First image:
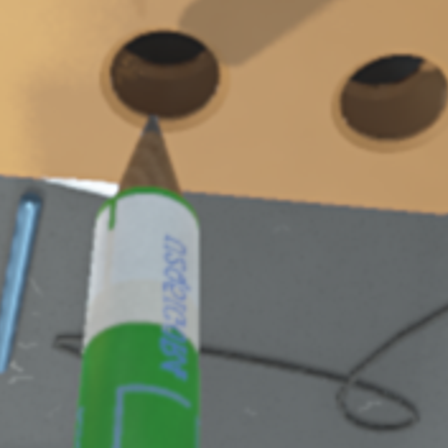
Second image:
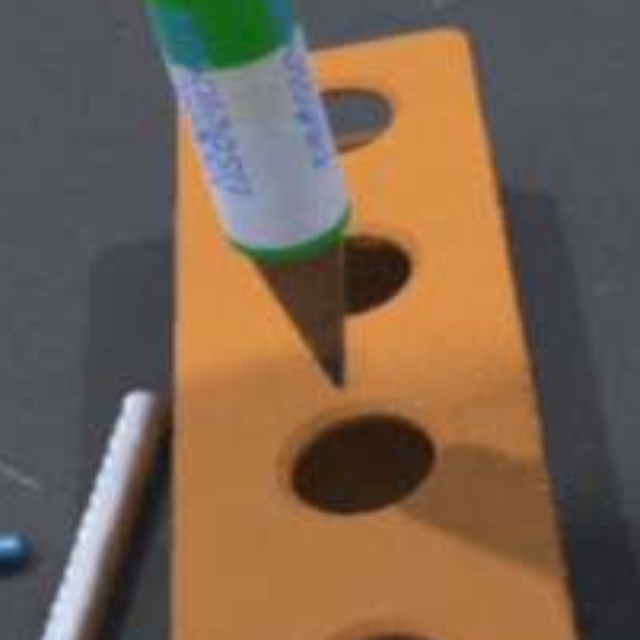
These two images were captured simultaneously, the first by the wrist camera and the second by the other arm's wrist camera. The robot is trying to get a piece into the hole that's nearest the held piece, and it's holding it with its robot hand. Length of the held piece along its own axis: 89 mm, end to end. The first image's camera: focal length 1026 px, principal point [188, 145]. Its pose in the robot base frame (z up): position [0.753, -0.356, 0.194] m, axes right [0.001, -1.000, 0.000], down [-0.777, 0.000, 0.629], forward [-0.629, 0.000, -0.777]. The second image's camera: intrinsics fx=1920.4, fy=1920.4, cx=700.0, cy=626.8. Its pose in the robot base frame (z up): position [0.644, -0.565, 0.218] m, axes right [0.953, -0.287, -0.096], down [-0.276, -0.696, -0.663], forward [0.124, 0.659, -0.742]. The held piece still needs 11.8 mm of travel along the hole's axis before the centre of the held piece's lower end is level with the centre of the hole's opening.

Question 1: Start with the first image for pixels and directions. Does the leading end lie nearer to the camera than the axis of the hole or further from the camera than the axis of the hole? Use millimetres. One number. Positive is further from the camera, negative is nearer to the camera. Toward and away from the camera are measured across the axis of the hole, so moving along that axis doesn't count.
-0.1

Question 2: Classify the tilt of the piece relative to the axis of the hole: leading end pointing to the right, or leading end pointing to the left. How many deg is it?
0°

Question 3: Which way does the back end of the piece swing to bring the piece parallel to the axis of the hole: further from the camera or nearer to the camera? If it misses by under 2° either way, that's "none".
none
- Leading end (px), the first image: [152, 118]
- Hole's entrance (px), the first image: [164, 81]
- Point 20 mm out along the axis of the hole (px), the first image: [162, 147]
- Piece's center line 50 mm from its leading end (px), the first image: [142, 330]
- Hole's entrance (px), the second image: [360, 456]
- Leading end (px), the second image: [340, 385]
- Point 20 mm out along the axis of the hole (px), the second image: [327, 349]
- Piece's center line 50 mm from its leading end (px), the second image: [242, 72]
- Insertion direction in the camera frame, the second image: [0.10, 0.66, 0.74]
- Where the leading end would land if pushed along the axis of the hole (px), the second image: [359, 447]
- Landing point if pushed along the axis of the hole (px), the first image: [154, 80]
